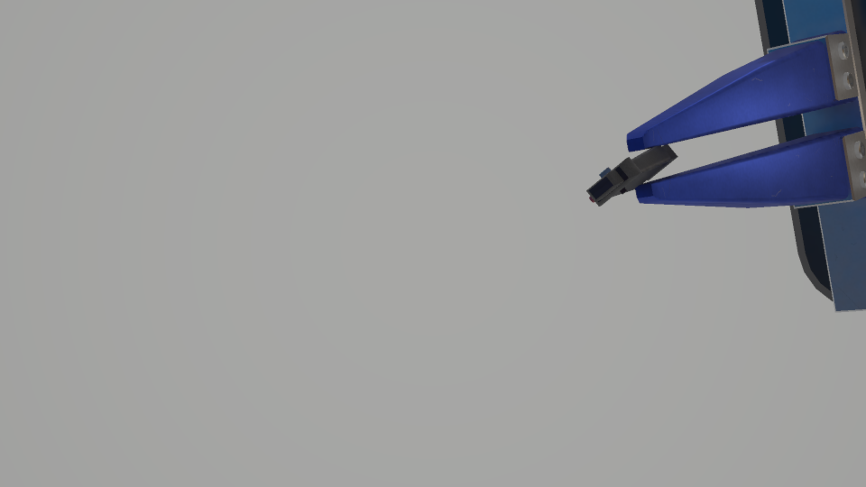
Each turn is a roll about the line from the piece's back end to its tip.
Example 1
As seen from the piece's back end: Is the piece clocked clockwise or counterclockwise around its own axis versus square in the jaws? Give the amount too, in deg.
clockwise, 29.0°

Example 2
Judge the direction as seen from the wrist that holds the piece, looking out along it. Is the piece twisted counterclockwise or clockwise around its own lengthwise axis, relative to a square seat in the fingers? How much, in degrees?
clockwise, 29.0°

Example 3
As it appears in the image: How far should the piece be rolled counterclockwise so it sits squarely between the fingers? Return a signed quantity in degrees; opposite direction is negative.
-29.0

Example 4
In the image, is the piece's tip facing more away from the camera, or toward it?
toward
